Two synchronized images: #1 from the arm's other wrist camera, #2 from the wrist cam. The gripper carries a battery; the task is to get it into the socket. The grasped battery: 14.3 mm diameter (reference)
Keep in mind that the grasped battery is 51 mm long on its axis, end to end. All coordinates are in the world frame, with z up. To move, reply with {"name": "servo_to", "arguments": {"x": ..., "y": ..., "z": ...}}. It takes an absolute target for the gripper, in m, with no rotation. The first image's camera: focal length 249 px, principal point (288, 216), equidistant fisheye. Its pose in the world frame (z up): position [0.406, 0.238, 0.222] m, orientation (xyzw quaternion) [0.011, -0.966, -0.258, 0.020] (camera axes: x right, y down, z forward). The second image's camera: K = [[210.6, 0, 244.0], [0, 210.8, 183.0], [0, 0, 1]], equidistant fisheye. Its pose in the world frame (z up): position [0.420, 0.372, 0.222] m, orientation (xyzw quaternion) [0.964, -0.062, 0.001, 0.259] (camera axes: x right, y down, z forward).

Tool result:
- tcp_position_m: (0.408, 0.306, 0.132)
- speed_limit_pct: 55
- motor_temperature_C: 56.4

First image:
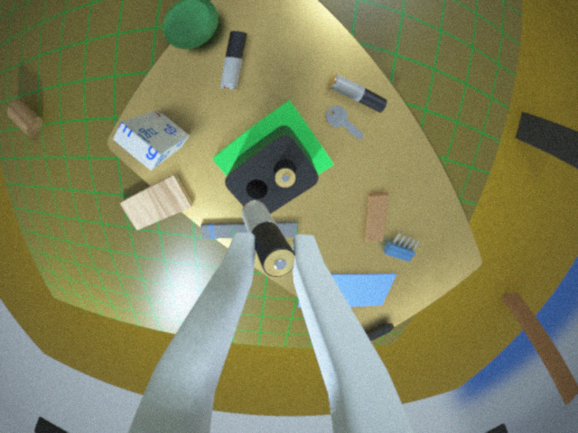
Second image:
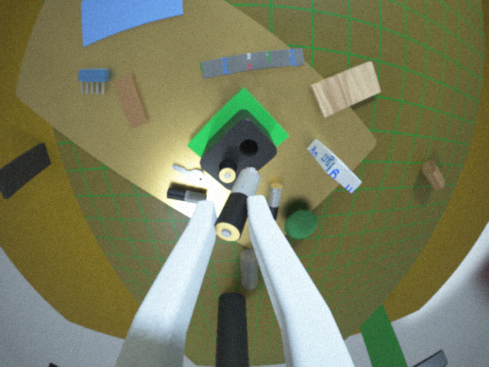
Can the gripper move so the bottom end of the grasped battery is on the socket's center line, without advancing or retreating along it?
{"name": "servo_to", "arguments": {"x": 0.410, "y": 0.310, "z": 0.132}}
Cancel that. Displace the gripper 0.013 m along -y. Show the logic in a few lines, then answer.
Now at (0.408, 0.306, 0.132)
Move by (0.000, -0.013, 0.000)
x: 0.408 + 0.000 = 0.408
y: 0.306 - 0.013 = 0.293
z: 0.132 + 0.000 = 0.132
Final answer: {"name": "servo_to", "arguments": {"x": 0.408, "y": 0.293, "z": 0.132}}
